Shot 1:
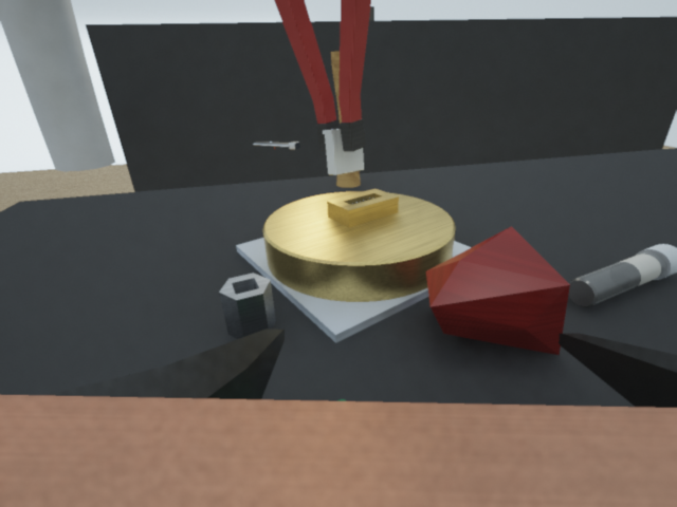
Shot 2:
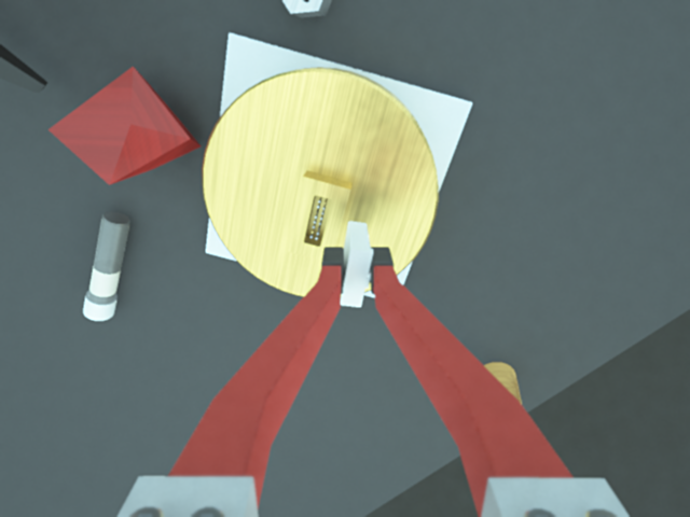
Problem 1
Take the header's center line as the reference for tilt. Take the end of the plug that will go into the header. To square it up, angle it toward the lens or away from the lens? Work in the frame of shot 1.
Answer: Away from the lens
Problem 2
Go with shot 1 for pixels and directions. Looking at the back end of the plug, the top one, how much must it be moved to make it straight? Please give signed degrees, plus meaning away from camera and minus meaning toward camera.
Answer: -7°
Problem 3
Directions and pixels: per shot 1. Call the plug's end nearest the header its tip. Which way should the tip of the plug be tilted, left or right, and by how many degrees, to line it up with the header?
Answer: Left, 3 degrees
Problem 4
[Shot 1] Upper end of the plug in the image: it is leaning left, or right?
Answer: left
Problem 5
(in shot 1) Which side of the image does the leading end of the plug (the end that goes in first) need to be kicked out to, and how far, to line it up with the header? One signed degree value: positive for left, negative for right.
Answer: 3°
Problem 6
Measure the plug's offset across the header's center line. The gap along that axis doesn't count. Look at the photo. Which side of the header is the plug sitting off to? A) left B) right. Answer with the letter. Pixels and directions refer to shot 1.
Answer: A
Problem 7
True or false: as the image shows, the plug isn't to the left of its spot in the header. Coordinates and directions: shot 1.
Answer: False
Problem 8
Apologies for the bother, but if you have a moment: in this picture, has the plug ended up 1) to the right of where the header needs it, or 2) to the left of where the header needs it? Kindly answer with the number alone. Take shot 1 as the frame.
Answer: 2
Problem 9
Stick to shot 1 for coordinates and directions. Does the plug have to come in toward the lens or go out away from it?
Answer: in
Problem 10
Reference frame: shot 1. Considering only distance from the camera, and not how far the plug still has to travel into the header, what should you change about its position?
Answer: Move it closer to the camera
